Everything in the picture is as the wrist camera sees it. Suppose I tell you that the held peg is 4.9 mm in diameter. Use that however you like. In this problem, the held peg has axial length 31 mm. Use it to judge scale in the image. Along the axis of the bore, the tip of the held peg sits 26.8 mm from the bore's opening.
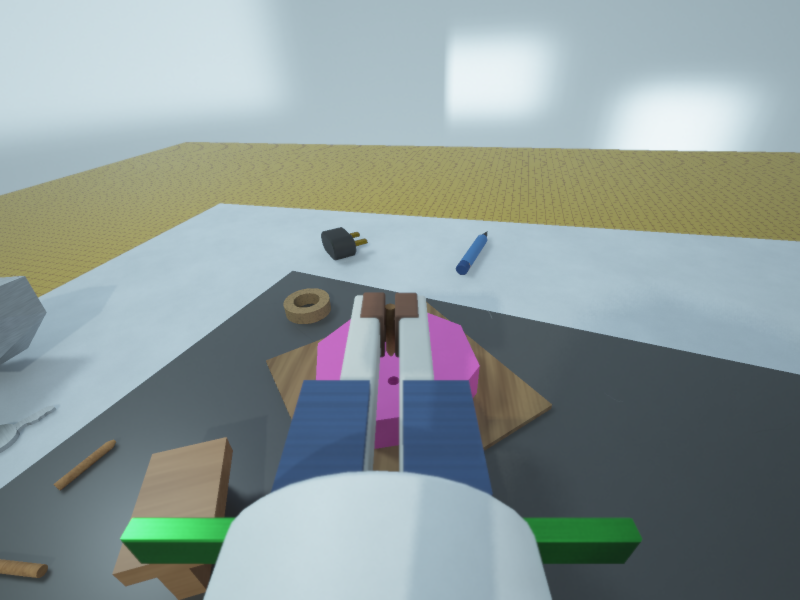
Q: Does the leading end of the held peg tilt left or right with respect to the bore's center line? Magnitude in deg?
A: left, 2 deg
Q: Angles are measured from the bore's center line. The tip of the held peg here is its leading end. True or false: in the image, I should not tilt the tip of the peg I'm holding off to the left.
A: True
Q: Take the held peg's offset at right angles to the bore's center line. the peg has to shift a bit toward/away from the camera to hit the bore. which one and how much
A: away, 8 mm
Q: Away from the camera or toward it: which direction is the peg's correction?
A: Away from the camera.
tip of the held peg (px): [391, 354]
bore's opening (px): [393, 380]
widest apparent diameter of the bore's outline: 12 px
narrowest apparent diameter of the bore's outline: 9 px
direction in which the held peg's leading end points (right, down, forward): [0.00, 0.83, 0.56]
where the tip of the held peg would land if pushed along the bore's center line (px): [393, 390]
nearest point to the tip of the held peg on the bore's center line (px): [391, 345]
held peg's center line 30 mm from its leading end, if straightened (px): [387, 308]
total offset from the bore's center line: 8 mm
